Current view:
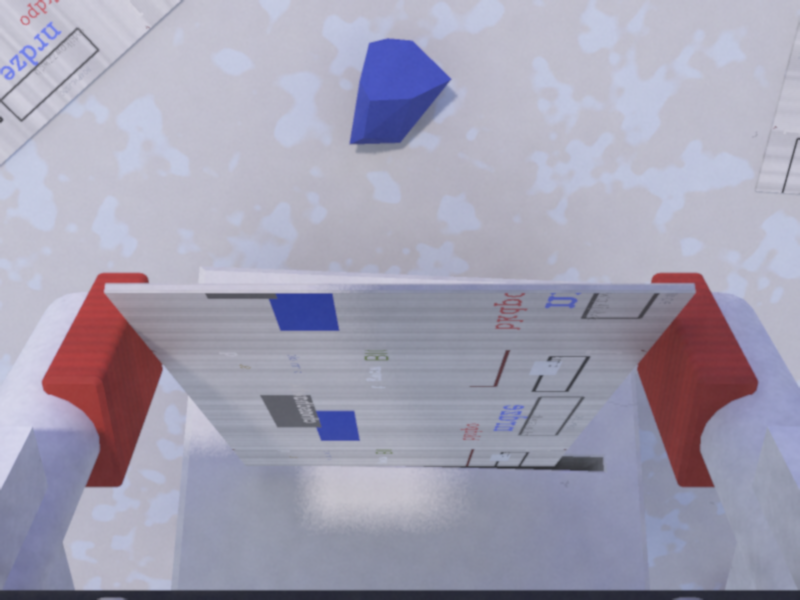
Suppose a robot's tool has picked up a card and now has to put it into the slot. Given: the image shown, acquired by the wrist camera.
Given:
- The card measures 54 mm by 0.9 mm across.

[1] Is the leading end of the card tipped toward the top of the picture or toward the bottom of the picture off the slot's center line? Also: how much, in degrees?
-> 1° down
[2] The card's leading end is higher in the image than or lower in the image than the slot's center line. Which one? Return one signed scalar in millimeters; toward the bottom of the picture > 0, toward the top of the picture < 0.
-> 1.6
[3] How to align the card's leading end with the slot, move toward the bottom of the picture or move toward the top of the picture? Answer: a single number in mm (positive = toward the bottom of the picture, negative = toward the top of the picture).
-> -1.6
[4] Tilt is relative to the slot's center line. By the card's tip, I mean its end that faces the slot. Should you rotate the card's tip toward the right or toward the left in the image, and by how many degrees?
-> Toward the left, 5°
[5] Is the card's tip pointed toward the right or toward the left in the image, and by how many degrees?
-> Toward the right, 5°
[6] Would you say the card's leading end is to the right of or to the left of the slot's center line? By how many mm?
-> 10.0 mm left
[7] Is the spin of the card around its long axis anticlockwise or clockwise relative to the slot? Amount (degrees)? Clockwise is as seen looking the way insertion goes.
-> 1° anticlockwise
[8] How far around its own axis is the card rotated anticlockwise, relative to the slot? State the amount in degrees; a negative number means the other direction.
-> 1
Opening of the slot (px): [453, 459]
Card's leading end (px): [400, 463]
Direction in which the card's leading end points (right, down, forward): [0.00, 0.35, 0.94]
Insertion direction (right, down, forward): [-0.08, 0.33, 0.94]
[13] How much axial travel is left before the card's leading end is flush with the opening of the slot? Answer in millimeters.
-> Can't tell exactly when looking along the axis: about 0 to 14 mm. A side view would settle it.
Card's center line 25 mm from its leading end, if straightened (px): [413, 435]
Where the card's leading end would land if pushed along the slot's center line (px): [398, 467]
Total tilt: 5°
